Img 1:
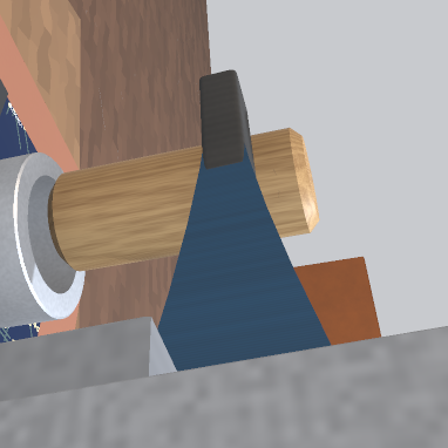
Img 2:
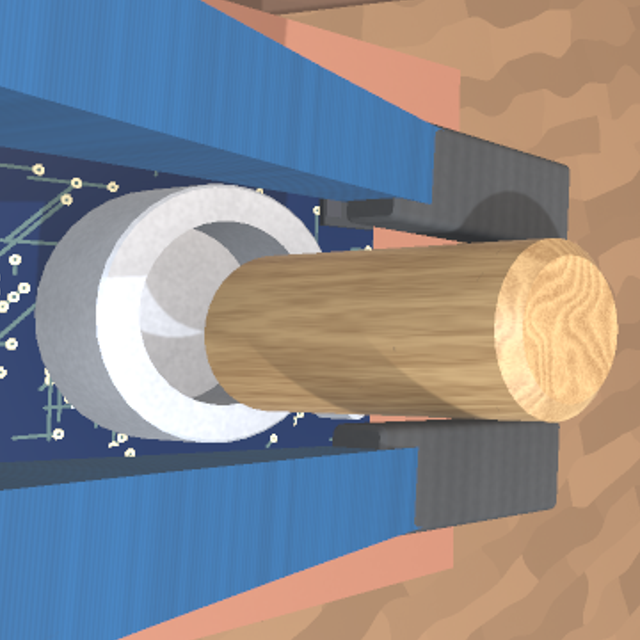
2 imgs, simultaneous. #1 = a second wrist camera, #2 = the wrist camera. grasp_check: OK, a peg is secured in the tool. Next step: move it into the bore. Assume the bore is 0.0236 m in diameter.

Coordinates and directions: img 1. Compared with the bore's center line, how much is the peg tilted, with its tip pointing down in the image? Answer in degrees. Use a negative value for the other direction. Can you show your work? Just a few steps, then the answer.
Tip at [64, 223]
50 mm back along its center line: [306, 178]
If it were straight, that would be at [306, 179]
The difference has a component of 0.6 px up in the image
At about 5.24 px/mm, that's 0.6 / 5.24 = 0.1 mm
Its back end leans asin(0.1 / 50) = 0° that way
=> 0
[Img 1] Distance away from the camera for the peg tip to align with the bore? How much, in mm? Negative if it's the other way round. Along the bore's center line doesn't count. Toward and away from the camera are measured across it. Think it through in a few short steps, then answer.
Img 1: tip at [64, 223], bore at [54, 233]
Img 2: tip at [267, 333], bore at [230, 312]
Let g be the gap along the axis, d the offset away from img 1's camera, and s the offset downward in img 1
s ≈ -1.7 mm
In img 1 it looks 2.4 mm out along the axis: 0.92 g + 0.39 d = 2.4
In img 2 it looks 2.8 mm across the axis (down is positive): 0.71 d + 0.7 s = 2.8
Solving: g = 0.2 mm, d = 5.6 mm
=> -5.6
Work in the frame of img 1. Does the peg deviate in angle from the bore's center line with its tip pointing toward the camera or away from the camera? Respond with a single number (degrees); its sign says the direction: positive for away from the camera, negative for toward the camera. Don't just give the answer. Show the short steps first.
If it were straight, the peg would be seen about 68° from end-on
It's seen about 68° from end-on
Its back end leans 68 - 68 = 0°
=> 0
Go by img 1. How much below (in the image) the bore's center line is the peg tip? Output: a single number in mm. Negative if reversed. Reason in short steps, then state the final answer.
Tip at [64, 223], bore at [54, 233]
Gap along the axis ≈ 0.2 mm
Pushed straight in, it lands at [63, 223]
Its miss has a component of 8.6 px up in the image
Scale that way ≈ 4.95 px/mm
Offset = 8.6 / 4.95 = 1.7 mm
=> -1.7
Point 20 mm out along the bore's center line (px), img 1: [150, 216]
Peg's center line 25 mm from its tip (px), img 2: [403, 331]
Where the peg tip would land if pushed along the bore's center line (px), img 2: [266, 333]
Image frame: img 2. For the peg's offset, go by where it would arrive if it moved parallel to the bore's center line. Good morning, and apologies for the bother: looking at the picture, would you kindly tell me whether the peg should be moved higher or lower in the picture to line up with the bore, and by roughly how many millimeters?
Higher, by 2.7 mm
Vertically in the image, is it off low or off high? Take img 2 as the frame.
Low
